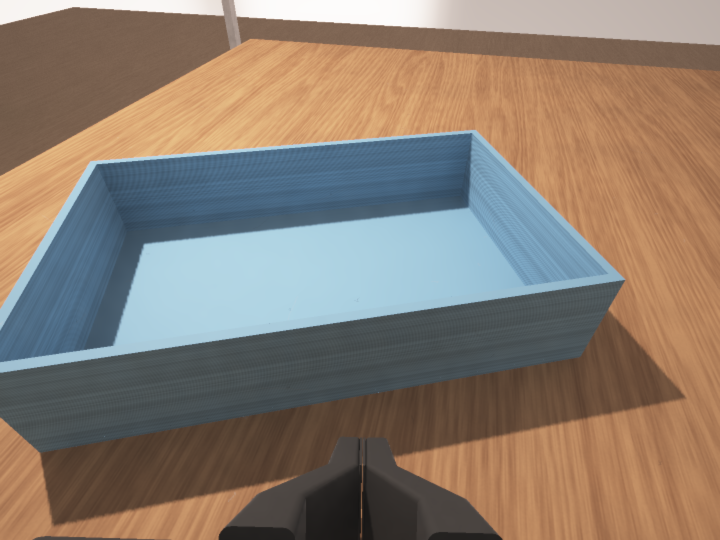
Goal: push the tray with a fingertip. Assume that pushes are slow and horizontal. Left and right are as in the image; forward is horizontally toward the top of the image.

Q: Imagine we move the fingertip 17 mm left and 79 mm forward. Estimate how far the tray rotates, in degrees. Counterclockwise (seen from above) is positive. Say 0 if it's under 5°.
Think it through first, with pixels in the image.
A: The push goes from (362, 474) to (322, 290).
In the image, it goes mostly up.
The center of mass is at (314, 263). Projected to the push's height, it's at (313, 257).
The push's line passes through the center of mass.
Pushing up, through the center of mass, slides it with almost no turn.
Answer: 0
